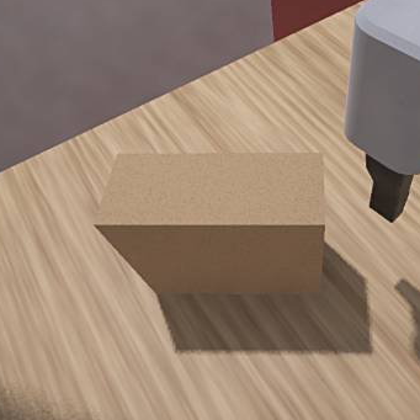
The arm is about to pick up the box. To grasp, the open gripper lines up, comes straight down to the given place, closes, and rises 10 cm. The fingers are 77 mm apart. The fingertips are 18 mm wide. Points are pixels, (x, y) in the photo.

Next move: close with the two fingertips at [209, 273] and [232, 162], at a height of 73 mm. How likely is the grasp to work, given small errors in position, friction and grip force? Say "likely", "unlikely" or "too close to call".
likely
